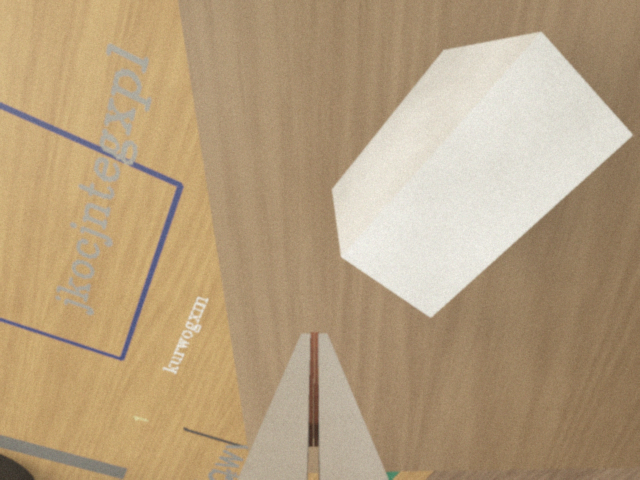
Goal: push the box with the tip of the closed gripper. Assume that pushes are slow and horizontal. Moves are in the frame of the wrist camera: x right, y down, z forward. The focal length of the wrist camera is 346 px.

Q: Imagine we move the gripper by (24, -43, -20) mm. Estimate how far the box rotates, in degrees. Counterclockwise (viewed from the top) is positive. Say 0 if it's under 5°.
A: -9

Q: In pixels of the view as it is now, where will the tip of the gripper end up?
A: (382, 234)

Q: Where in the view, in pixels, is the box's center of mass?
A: (437, 170)

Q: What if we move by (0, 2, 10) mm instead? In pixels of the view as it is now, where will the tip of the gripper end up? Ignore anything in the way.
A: (314, 340)

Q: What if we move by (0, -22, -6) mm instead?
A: (314, 289)

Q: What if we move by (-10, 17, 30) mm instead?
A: (294, 357)

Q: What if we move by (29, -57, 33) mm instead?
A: (372, 208)
